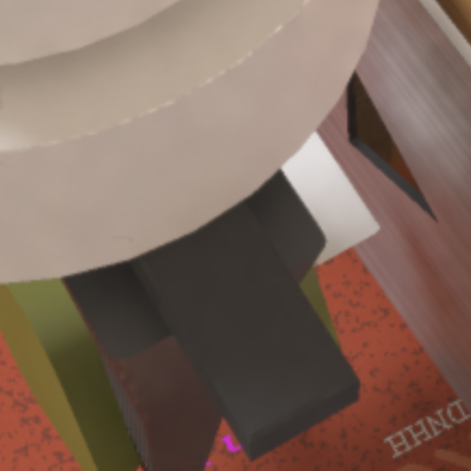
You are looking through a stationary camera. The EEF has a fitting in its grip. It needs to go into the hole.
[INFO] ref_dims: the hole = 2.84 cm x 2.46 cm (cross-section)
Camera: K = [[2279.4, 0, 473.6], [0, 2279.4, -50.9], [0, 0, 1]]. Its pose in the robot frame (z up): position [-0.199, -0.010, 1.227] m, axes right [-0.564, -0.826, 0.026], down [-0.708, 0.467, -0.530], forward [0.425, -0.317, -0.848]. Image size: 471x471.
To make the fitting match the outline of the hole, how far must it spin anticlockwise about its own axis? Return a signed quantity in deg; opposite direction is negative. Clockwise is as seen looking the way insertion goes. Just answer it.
-30
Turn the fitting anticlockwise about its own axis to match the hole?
no
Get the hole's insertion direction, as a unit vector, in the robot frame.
[0.00, -1.00, 0.00]
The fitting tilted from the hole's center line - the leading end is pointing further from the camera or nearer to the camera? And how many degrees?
1 degree further
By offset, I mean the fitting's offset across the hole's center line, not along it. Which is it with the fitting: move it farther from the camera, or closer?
Move it closer to the camera, 4 mm.
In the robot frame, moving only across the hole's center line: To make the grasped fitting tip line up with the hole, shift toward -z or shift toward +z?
+z
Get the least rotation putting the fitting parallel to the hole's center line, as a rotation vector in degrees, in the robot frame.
[-2, 0, 2]
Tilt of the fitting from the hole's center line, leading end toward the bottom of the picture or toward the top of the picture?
down
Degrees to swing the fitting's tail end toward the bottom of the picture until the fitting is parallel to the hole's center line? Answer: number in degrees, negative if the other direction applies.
2
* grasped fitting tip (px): (339,188)
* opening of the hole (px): (376,138)
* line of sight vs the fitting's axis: 76 degrees
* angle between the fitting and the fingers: 90 degrees
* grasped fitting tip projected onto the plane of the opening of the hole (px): (382,162)
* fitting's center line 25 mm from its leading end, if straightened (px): (191,276)
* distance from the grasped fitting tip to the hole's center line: 5 mm
